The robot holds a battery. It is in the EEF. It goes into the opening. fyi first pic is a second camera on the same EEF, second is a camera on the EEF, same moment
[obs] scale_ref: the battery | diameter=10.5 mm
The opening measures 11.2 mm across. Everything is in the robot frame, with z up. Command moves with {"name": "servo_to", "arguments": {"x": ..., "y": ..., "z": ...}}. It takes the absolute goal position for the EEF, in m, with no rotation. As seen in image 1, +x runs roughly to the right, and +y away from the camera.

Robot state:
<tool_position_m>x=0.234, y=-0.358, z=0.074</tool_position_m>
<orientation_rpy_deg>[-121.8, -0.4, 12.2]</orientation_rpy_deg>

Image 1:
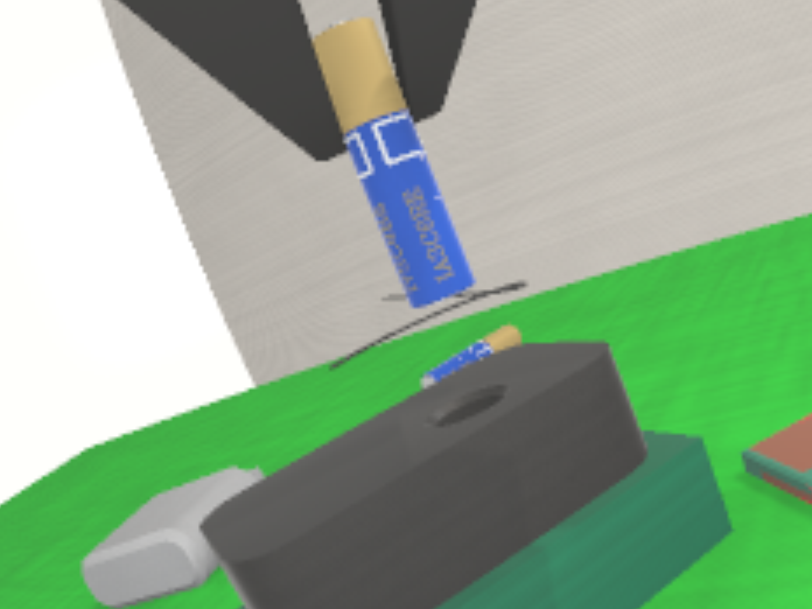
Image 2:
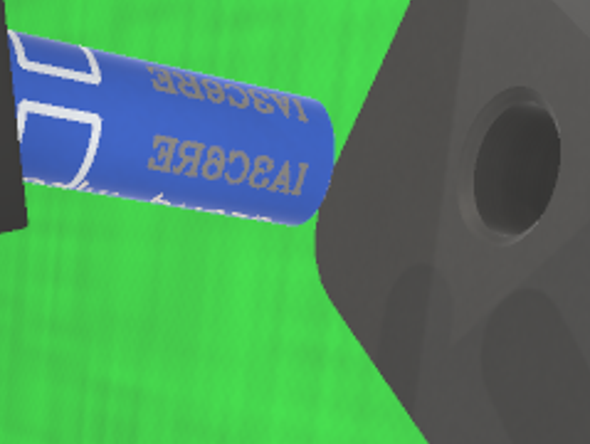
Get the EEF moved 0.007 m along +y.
{"name": "servo_to", "arguments": {"x": 0.234, "y": -0.351, "z": 0.074}}
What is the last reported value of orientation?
[-121.8, -0.4, 12.2]
